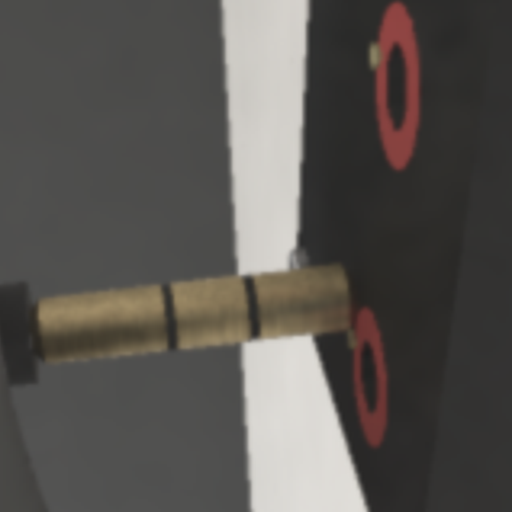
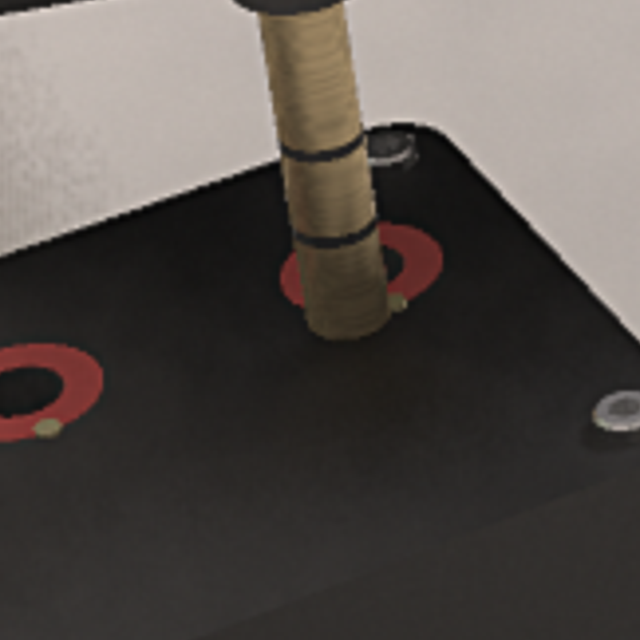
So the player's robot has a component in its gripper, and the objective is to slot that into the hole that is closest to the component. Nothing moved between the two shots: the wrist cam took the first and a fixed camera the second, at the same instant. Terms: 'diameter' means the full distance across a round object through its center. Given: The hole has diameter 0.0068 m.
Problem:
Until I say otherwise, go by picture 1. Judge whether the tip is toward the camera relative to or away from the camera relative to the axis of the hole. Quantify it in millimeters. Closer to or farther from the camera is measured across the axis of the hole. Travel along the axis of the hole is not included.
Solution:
Away, 3.5 mm
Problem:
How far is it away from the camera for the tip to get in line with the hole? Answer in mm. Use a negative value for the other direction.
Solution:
-3.5
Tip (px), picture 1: (352,296)
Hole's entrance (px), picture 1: (369,377)
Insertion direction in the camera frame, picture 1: [0.99, -0.07, -0.12]
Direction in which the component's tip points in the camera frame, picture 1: [0.99, -0.11, -0.12]
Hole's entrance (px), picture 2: (361,269)
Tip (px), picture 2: (350,326)
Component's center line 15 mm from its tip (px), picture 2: (324,158)
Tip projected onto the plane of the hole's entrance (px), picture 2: (351,329)
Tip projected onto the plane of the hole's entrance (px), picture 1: (355,296)
